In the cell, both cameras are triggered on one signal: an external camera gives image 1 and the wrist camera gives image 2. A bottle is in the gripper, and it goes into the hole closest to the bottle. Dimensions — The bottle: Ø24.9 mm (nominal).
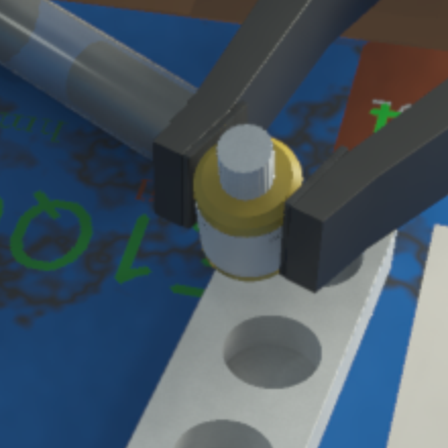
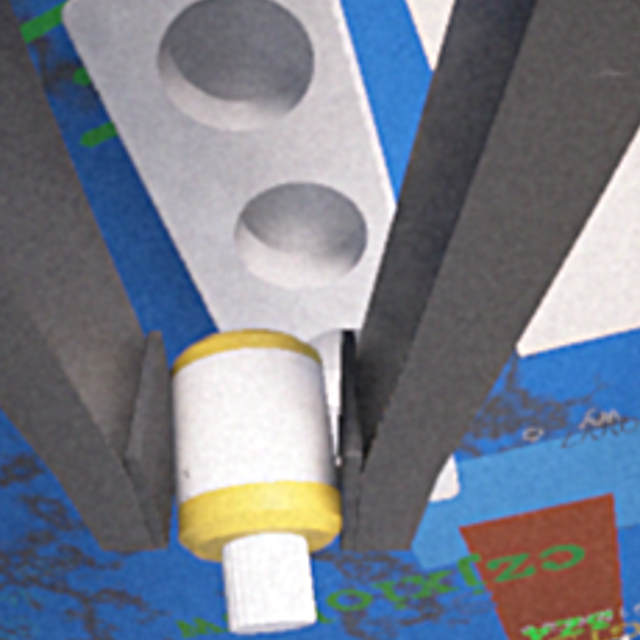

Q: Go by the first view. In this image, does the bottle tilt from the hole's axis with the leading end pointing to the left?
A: No

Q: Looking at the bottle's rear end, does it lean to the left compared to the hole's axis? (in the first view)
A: Yes

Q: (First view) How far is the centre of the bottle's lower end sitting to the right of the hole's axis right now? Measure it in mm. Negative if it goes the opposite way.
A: -7.0

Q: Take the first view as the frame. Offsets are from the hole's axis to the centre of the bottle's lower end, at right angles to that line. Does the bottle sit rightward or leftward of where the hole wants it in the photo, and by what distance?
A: Leftward, 7.0 mm

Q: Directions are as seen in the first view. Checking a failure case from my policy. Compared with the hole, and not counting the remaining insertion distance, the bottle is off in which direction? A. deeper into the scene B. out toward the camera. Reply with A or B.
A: A

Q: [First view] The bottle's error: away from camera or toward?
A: Away from the camera.

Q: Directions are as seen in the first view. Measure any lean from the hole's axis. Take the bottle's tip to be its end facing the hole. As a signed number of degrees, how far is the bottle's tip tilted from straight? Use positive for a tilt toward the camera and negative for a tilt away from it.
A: -18°

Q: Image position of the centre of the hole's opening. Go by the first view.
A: (272,351)

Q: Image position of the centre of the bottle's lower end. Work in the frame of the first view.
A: (251,240)

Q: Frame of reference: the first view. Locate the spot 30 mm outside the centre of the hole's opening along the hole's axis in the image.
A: (278,270)

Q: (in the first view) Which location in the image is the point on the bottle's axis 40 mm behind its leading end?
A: (245,155)

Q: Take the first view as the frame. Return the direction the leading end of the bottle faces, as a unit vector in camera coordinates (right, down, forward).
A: [0.15, 0.33, 0.93]

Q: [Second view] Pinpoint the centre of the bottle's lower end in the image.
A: (245,360)

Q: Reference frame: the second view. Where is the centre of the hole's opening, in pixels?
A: (301,237)

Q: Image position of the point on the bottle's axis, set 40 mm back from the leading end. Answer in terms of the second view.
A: (270,606)

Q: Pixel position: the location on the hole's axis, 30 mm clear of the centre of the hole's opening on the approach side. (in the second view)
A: (299,343)

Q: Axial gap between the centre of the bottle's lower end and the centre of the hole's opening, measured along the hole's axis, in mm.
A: 34.7 mm

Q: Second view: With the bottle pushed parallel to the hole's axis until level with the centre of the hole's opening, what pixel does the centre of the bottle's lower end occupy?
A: (256,234)

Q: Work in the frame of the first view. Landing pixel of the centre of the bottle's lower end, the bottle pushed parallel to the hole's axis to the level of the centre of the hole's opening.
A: (246,335)
